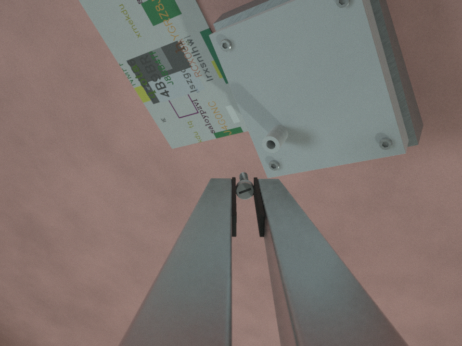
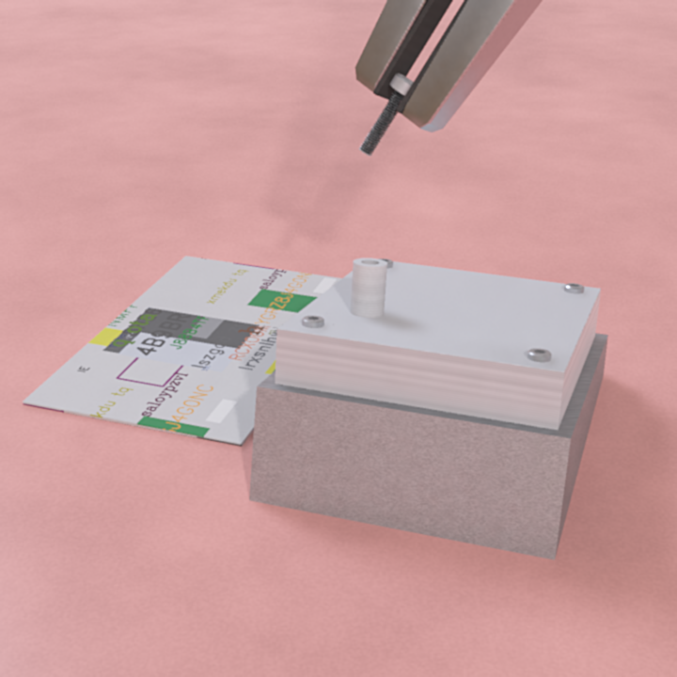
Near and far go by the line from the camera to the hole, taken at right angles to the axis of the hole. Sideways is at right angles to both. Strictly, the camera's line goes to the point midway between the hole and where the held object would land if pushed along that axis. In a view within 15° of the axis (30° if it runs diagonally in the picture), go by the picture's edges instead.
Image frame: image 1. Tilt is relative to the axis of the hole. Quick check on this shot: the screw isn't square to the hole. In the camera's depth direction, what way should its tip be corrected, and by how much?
Toward the camera, 26°

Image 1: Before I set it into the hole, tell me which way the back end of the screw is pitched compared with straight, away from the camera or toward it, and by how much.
Toward the camera by 26°

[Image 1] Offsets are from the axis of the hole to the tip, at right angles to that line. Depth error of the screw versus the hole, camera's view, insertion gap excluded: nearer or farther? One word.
farther

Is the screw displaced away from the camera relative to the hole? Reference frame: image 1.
Yes

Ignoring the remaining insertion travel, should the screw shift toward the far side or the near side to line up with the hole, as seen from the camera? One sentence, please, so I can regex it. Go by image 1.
It should shift toward the near side.

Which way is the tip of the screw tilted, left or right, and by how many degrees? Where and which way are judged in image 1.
Left, 11 degrees

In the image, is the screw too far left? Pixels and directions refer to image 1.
Yes

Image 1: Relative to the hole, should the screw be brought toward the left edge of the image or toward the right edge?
It should be brought toward the right edge.

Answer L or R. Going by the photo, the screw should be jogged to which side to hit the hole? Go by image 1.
R
